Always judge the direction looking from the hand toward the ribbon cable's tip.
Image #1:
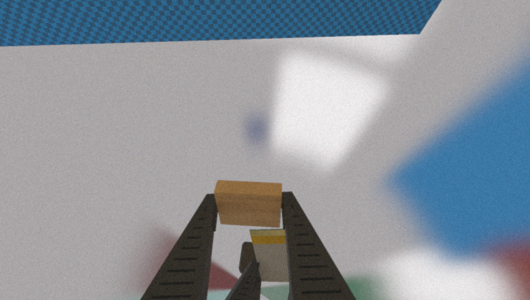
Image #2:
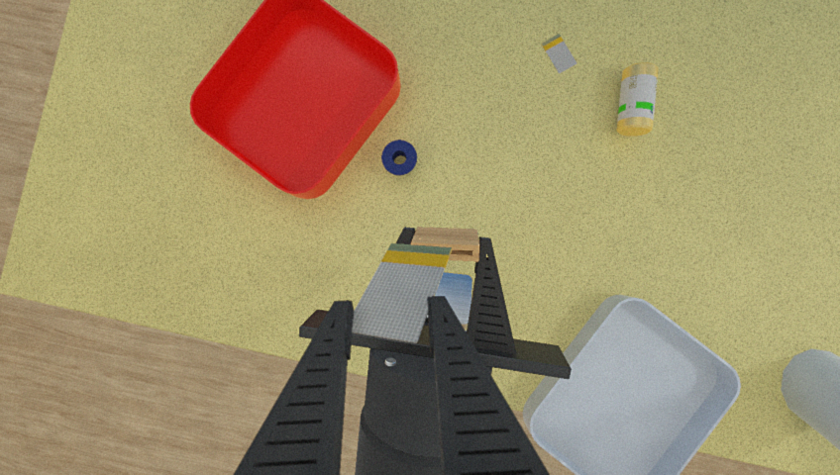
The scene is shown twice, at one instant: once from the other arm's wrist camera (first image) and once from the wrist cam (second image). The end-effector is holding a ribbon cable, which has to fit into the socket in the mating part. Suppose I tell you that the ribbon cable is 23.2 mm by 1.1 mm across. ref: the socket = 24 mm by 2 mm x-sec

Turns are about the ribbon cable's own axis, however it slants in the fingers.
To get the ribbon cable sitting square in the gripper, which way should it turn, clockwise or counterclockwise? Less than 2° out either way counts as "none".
clockwise
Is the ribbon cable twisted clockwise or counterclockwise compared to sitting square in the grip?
counterclockwise
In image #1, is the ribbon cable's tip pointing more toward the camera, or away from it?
toward
